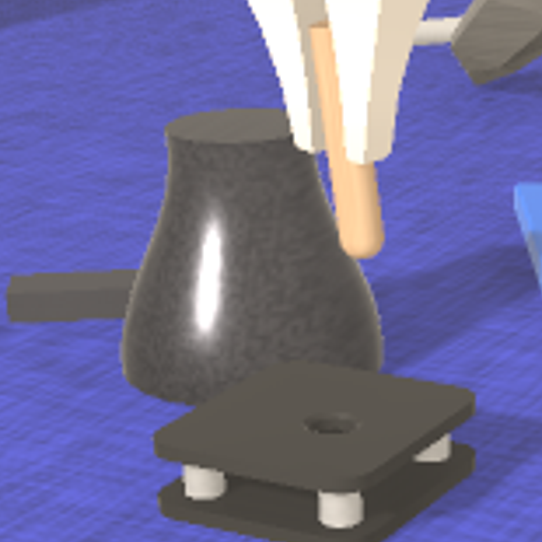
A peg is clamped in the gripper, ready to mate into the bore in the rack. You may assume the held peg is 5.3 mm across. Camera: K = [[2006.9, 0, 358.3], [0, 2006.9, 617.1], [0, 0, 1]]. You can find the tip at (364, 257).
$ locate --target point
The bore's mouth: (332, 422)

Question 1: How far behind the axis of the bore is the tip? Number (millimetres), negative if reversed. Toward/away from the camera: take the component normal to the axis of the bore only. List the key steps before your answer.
Tip at (364, 257), bore at (332, 422)
Gap along the axis ≈ 19.5 mm
Pushed straight in, it lands at (369, 409)
Its miss has a component of 11.8 px away from the viewer
Scale that way ≈ 2.87 px/mm
Offset = 11.8 / 2.87 = 4.1 mm
Answer: 4.1
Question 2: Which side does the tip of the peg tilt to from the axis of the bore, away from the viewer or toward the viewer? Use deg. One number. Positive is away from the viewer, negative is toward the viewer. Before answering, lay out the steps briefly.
Tip at (364, 257)
10 mm back along its center line: (353, 176)
If it were straight, that would be at (362, 175)
The difference has a component of 0.2 px away from the viewer
At about 2.11 px/mm, that's 0.2 / 2.11 = 0.1 mm
Its upper end leans asin(0.1 / 10) = 1° that way, so its tip points toward the viewer
Answer: -1
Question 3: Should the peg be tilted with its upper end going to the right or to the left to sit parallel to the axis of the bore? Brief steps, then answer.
Tip at (364, 257)
10 mm back along its center line: (353, 176)
If it were straight, that would be at (362, 175)
The difference has a component of 9.2 px to the left
At about 8.42 px/mm, that's 9.2 / 8.42 = 1.1 mm
Its upper end leans asin(1.1 / 10) = 6° that way, so its tip points to the right
Answer: Right
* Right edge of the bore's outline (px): (357, 421)
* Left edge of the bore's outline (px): (307, 423)
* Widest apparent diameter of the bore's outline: 50 px
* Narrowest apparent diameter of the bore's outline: 18 px
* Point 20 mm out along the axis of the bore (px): (326, 265)
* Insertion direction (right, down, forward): [0.03, 0.89, 0.45]
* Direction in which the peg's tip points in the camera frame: [0.14, 0.89, 0.44]
